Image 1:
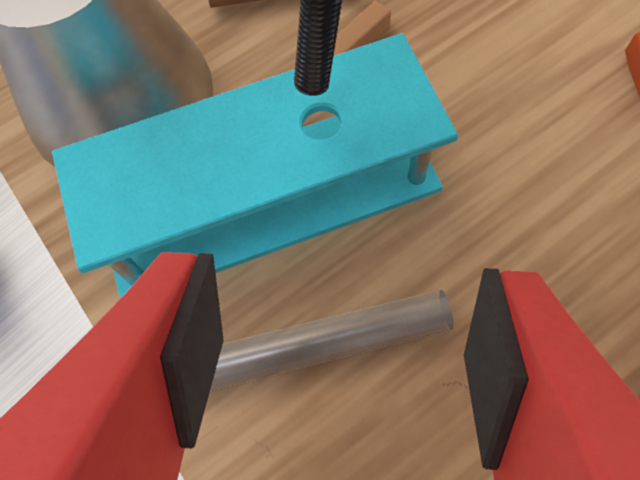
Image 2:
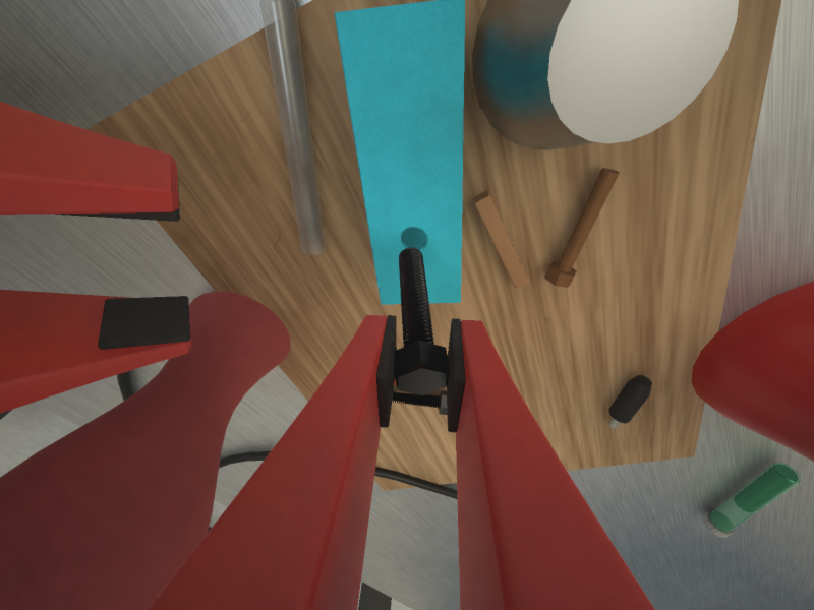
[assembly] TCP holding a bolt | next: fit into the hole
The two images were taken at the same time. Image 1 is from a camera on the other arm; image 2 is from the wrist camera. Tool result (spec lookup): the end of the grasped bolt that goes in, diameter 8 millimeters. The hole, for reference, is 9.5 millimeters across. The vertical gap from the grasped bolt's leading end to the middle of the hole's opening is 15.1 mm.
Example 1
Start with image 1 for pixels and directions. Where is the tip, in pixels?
(311, 84)

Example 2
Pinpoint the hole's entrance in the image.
(321, 121)

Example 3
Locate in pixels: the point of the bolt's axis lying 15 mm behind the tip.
(318, 26)

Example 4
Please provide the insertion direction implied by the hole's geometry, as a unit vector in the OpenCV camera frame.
[0.06, 0.38, 0.93]

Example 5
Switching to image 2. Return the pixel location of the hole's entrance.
(413, 240)

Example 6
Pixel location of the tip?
(410, 256)

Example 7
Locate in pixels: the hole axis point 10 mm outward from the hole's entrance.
(411, 253)

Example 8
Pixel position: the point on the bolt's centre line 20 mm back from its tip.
(414, 302)

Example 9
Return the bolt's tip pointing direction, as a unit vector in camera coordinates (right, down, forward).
[-0.05, -0.74, 0.67]

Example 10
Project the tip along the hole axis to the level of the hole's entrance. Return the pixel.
(413, 236)

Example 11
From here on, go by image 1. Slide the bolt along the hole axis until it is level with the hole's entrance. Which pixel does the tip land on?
(315, 122)

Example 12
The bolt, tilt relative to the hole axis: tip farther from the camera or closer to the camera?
Closer

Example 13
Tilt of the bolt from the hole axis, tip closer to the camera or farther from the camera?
Closer

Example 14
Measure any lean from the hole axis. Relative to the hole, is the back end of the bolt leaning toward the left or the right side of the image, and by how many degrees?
Toward the right side, 10 degrees

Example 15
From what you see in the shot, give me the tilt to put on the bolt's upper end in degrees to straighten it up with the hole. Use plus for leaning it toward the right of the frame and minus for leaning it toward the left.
-10°

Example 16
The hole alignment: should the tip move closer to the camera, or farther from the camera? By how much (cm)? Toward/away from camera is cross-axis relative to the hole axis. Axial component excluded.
0.0 cm
